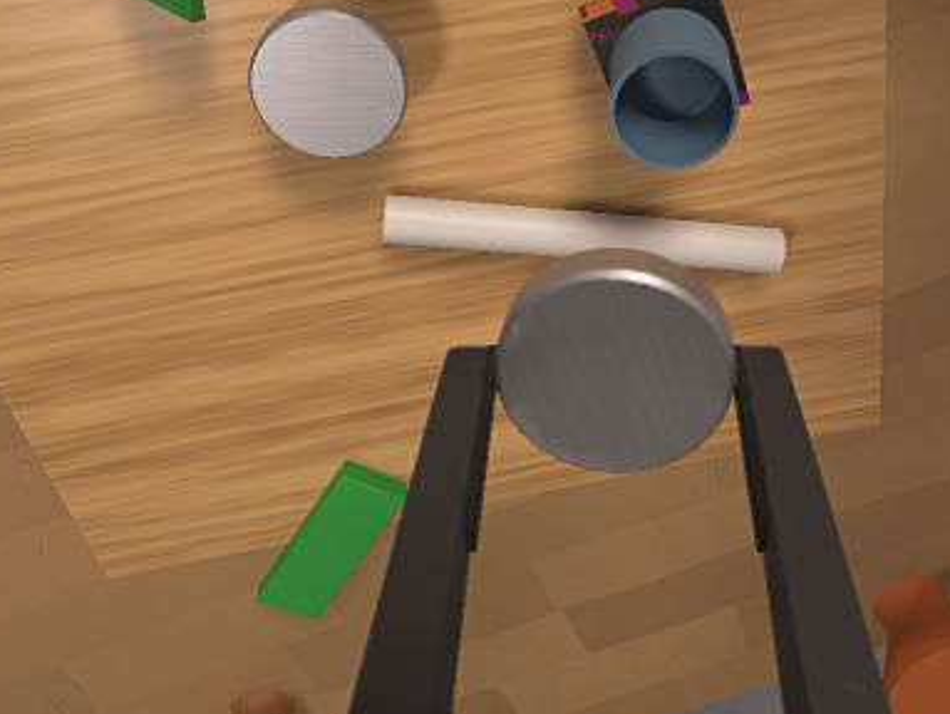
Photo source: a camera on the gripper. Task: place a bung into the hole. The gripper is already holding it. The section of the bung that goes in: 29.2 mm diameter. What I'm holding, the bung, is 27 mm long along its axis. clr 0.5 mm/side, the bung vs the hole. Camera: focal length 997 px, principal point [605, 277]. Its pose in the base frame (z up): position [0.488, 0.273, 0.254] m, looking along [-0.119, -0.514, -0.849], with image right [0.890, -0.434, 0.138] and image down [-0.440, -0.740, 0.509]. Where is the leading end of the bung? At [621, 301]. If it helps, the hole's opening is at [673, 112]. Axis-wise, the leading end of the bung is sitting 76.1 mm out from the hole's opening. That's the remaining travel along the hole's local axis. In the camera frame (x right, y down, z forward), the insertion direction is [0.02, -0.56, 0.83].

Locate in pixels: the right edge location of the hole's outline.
[733, 109]
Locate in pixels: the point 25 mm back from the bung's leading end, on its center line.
[614, 372]
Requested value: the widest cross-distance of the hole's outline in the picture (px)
120 px
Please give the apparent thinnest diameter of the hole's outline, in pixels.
109 px
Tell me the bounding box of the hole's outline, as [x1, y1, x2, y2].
[614, 55, 733, 164]
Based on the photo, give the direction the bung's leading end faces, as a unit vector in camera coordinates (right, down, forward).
[0.06, -0.46, 0.88]
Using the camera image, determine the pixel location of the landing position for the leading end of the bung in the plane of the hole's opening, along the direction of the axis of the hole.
[623, 128]
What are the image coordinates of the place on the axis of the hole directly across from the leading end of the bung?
[688, 282]
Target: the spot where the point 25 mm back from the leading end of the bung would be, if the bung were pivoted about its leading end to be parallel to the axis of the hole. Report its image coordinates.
[620, 386]
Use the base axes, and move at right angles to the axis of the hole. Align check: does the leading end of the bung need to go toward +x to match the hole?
Yes
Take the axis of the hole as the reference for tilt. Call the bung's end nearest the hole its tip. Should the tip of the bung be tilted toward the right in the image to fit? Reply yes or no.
no
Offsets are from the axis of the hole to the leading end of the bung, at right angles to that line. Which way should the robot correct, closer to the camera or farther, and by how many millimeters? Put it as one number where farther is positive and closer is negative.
-3.9 mm
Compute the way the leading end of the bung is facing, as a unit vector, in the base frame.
[0.15, -0.14, -0.98]
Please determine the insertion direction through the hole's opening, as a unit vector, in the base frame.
[0.17, -0.02, -0.99]
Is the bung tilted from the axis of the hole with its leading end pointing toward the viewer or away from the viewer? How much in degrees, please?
Away, 7 degrees
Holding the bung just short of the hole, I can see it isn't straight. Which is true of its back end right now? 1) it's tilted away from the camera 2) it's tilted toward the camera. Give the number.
2
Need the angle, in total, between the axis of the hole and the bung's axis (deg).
7 degrees
